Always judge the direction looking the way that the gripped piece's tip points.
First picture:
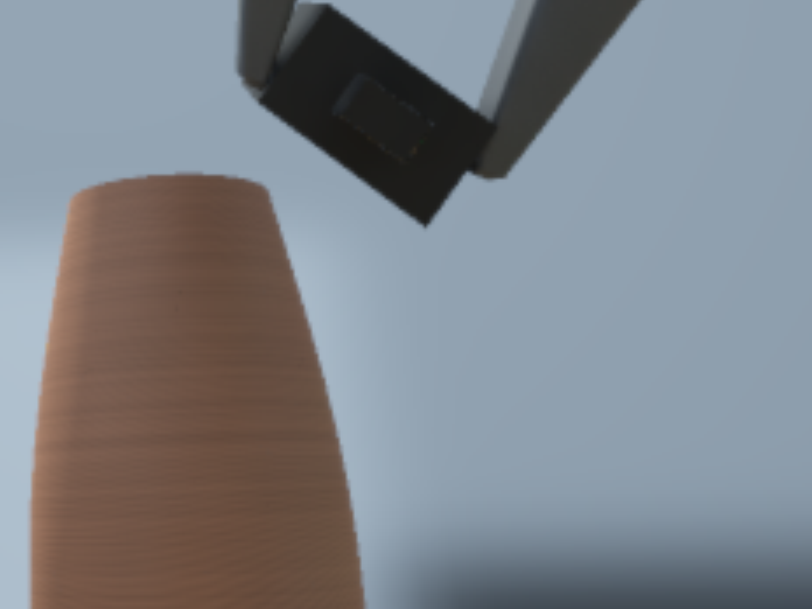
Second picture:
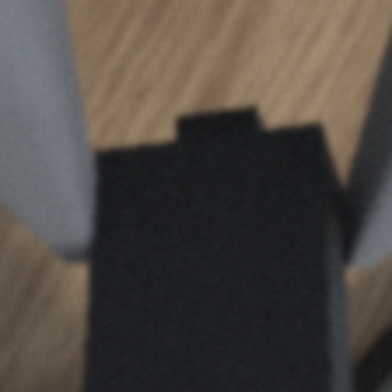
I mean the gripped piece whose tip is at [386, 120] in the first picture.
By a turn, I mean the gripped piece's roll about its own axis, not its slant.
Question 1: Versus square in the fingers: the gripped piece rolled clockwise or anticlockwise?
Anticlockwise
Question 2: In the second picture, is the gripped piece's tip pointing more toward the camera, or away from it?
Away
